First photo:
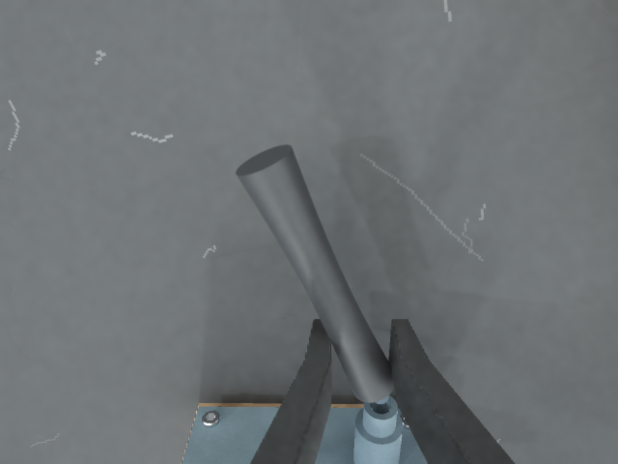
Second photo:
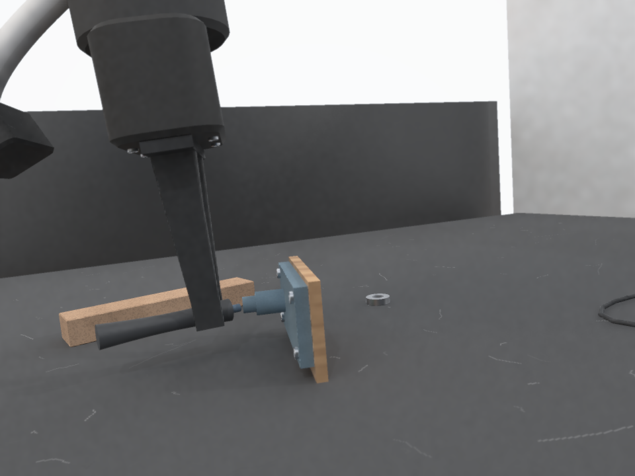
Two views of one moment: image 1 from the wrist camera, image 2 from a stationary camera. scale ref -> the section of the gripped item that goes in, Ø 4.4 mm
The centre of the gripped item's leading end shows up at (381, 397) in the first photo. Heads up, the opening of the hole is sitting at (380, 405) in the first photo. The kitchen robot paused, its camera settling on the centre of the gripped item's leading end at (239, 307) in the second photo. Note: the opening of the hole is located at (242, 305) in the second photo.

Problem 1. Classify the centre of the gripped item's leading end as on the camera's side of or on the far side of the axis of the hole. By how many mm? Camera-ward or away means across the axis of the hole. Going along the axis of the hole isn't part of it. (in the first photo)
Far side, 1.2 mm
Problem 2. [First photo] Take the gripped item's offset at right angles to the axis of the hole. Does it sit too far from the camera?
Yes.
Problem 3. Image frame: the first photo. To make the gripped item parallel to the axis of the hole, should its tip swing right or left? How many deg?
Left, 22 deg
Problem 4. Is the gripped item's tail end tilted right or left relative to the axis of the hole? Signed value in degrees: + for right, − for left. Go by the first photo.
-22
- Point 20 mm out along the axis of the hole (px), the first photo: (385, 349)
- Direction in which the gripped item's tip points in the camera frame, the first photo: [0.39, 0.81, 0.44]
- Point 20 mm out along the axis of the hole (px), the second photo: (205, 309)
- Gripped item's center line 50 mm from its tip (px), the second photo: (146, 327)
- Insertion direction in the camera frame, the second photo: [0.98, -0.10, 0.16]
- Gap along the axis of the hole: 1.7 mm
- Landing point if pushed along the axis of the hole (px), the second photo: (243, 307)
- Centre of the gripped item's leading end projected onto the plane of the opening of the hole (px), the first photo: (381, 401)
